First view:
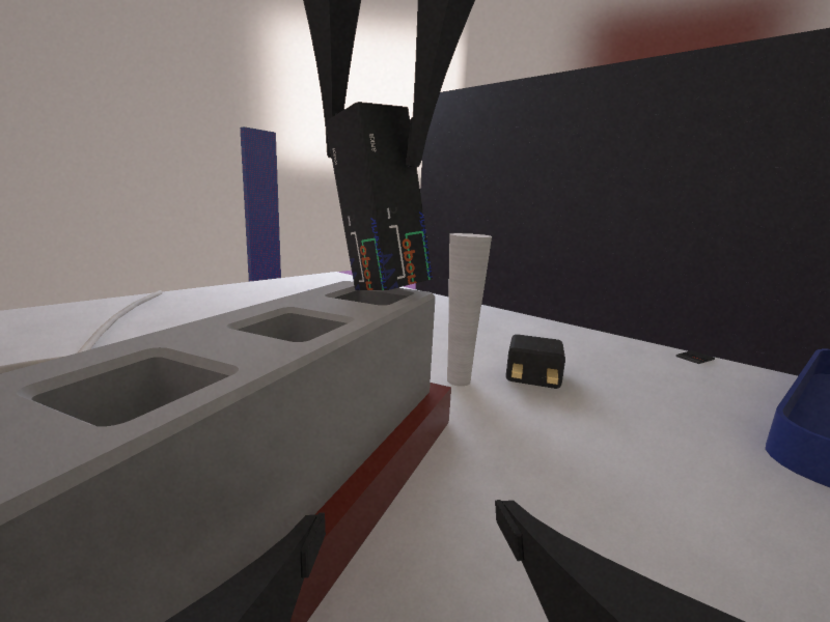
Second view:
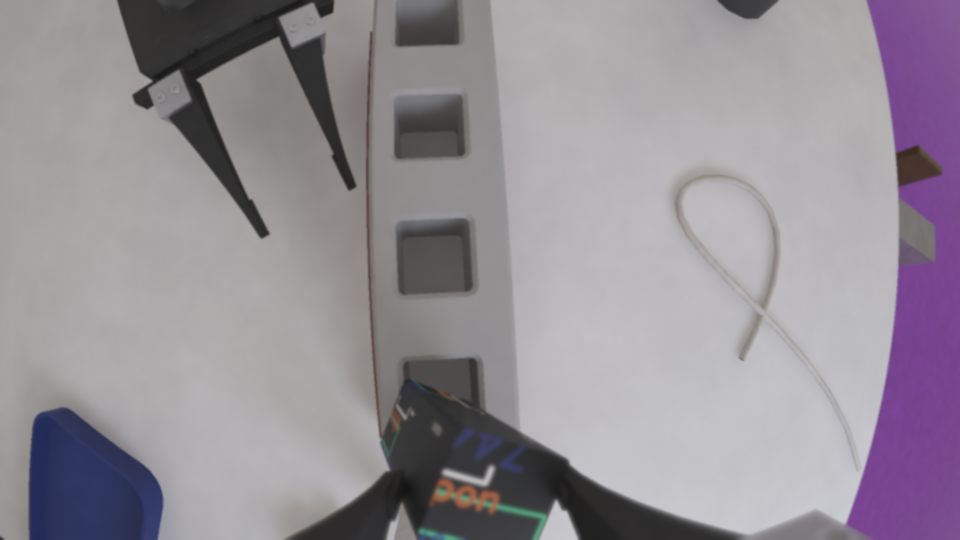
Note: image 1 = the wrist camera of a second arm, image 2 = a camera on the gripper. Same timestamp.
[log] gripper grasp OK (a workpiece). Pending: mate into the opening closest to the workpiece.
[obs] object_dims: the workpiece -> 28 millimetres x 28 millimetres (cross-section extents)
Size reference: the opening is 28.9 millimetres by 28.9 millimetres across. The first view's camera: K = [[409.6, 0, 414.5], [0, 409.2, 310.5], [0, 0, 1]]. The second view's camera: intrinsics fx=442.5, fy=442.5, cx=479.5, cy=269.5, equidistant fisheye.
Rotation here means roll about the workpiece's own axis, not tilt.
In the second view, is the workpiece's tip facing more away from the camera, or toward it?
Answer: away

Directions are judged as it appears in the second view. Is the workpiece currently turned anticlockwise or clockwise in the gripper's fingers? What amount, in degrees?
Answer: clockwise, 26 deg

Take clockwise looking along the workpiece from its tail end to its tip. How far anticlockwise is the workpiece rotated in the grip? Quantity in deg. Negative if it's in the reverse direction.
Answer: -26
